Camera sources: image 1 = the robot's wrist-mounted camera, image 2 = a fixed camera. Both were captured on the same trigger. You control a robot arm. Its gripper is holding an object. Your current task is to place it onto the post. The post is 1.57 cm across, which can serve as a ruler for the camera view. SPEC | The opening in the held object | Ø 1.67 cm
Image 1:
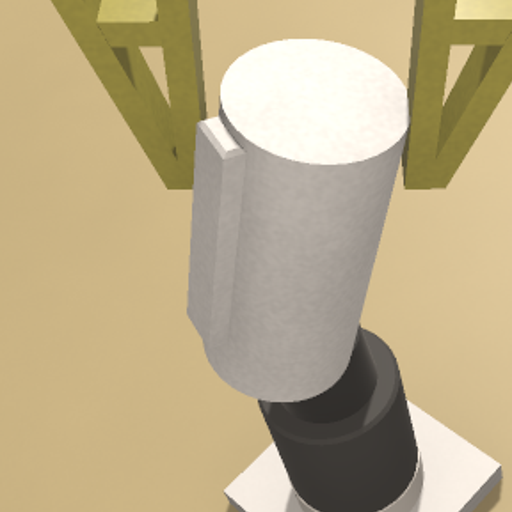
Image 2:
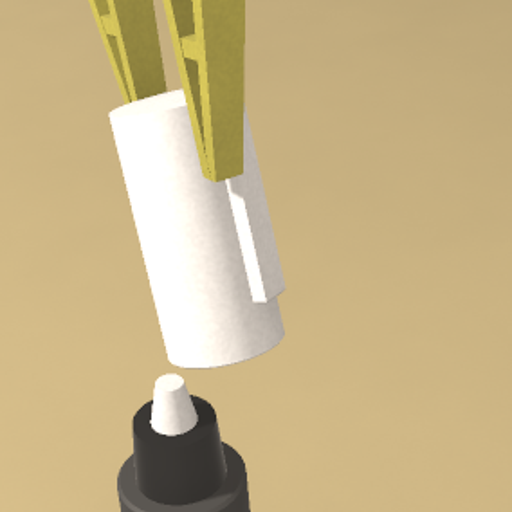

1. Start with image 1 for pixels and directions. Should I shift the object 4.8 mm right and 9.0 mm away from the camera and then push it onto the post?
Not yet. Tilt the object's upper end 17 degrees left and 5 degrees away from the camera, pivoting on its lower end. Then make that move, and guide it straight on.
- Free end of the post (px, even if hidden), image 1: [301, 301]
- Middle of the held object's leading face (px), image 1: [277, 340]
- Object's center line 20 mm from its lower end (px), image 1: [293, 238]
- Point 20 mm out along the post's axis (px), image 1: [269, 203]
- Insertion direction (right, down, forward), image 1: [0.22, 0.67, 0.71]
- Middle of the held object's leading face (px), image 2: [226, 345]
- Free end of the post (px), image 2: [169, 382]
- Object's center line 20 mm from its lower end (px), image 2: [199, 230]
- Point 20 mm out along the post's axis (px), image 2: [156, 280]
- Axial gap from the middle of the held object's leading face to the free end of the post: 4.7 mm
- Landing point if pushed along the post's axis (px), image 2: [228, 368]
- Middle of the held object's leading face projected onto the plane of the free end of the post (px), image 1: [284, 360]
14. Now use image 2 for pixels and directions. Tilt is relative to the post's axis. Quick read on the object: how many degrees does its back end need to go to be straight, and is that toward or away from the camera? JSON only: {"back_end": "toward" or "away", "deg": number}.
{"back_end": "toward", "deg": 17}
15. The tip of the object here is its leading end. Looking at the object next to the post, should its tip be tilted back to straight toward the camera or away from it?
Its tip should be tilted back away from the camera.
